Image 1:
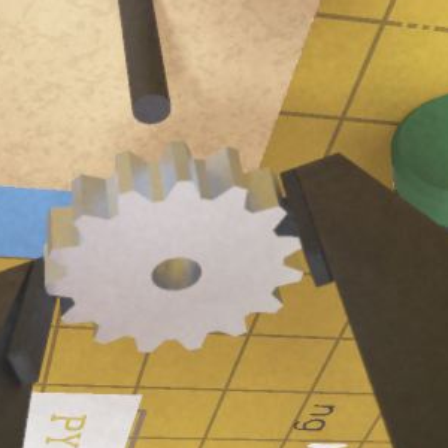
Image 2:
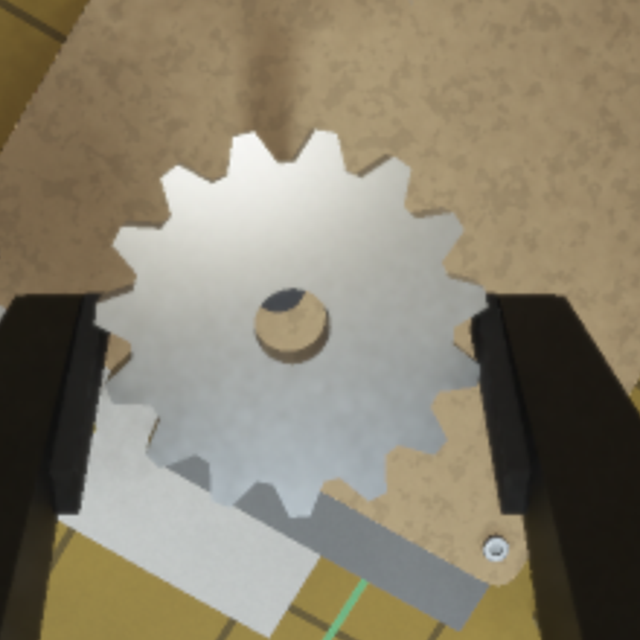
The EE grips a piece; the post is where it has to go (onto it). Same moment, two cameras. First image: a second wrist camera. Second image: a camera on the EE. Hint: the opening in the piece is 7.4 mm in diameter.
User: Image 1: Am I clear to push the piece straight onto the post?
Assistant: Yes. It's lined up and straight, so push it straight on.
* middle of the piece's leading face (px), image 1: [170, 234]
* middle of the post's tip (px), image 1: [151, 109]
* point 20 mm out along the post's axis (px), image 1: [164, 192]
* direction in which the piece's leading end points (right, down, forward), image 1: [-0.11, -0.69, 0.72]
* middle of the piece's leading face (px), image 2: [288, 315]
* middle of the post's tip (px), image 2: [278, 284]
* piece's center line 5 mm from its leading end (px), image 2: [291, 322]
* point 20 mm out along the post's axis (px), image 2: [285, 306]
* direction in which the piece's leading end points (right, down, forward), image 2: [-0.05, -0.09, 1.00]
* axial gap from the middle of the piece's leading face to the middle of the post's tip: 28 mm
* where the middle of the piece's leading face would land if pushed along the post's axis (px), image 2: [278, 282]
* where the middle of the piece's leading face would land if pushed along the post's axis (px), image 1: [152, 110]
